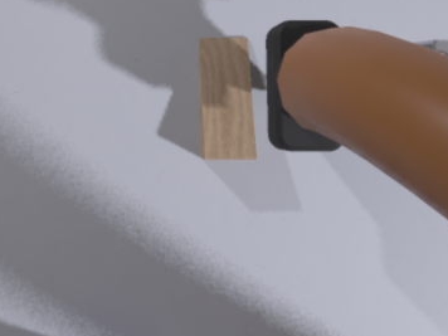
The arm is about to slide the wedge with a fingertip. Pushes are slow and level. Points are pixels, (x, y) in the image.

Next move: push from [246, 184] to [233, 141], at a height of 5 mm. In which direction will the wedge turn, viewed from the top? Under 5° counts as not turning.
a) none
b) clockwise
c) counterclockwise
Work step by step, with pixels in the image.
In the image, it goes mostly up.
The center of mass is at [226, 114].
The push's line passes through the center of mass.
Pushing up, through the center of mass, slides it with almost no turn.
Answer: a
